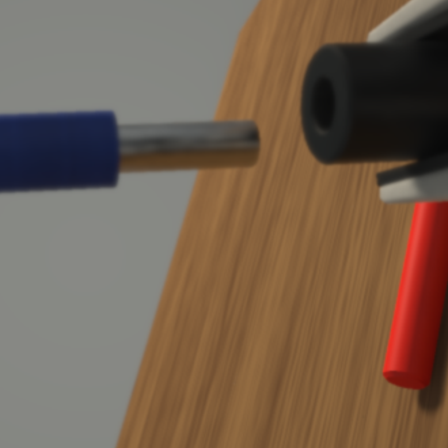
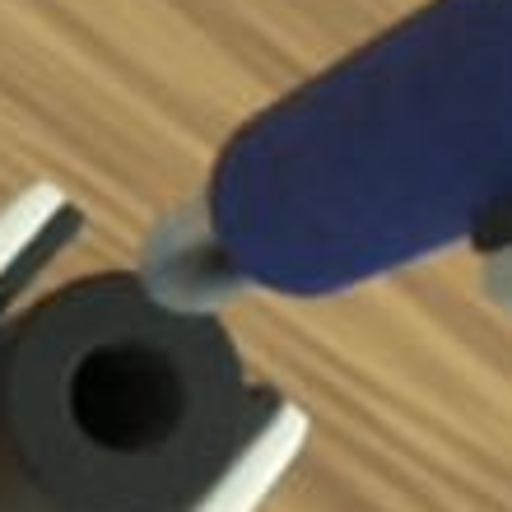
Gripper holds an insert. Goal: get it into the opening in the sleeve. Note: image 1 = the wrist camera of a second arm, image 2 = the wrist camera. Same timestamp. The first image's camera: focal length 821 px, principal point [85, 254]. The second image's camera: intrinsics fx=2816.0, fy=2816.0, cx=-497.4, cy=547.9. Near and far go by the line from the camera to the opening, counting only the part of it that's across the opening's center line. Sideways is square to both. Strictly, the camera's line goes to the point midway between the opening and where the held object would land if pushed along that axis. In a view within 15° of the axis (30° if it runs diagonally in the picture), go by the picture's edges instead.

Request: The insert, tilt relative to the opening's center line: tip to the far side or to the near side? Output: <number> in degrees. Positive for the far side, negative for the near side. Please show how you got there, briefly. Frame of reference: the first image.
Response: Tip at [252, 143]
20 mm back along its center line: [65, 151]
If it were straight, that would be at [65, 151]
The difference has a component of 0.0 px to the near side
At about 1.1 px/mm, that's 0.0 / 1.1 = 0.0 mm
Its rear end leans asin(0.0 / 20) = 0° that way
Answer: 0
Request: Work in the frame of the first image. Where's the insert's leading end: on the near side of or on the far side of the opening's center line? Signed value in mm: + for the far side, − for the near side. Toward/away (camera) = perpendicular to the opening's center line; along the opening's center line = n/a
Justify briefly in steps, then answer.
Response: The first image: tip at [252, 143], opening at [322, 104]
The second image: tip at [188, 260], opening at [125, 395]
Let g be the gap along the axis, d the offset away from the first image's camera, and s the offset downward in the first image
s ≈ 3.7 mm
In the first image it looks 7.1 mm out along the axis: 0.92 g + 0.4 d - 0.01 s = 7.1
In the second image it looks 4.9 mm out along the axis: 0.3 g + 0.93 d - 0.23 s = 4.9
Solving: g = 5.9 mm, d = 4.3 mm
Answer: 4.3
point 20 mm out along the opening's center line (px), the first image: [129, 111]
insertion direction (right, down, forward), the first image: [0.99, -0.06, 0.13]
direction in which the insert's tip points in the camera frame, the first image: [0.99, -0.06, 0.13]
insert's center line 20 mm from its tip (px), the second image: [348, 175]
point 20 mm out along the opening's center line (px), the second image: [266, 337]
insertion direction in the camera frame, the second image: [-0.07, 0.06, 1.00]
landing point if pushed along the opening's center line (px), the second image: [150, 280]
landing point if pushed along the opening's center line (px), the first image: [305, 141]
